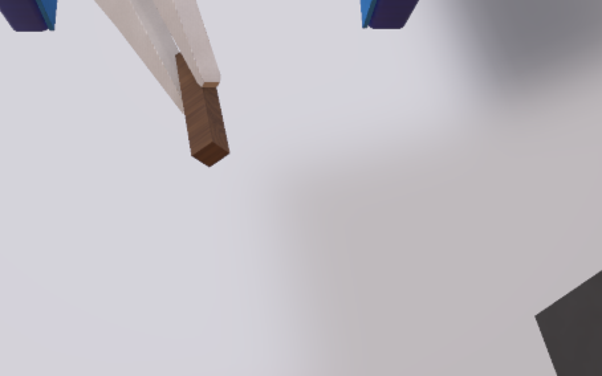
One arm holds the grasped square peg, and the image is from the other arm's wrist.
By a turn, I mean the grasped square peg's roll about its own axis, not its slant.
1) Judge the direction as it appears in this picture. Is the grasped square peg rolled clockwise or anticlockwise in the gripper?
clockwise

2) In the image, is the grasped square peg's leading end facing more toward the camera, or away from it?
toward

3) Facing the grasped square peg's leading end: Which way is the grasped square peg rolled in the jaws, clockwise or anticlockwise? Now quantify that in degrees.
28° clockwise

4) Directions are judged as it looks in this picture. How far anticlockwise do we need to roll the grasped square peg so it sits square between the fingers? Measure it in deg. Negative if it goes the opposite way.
28
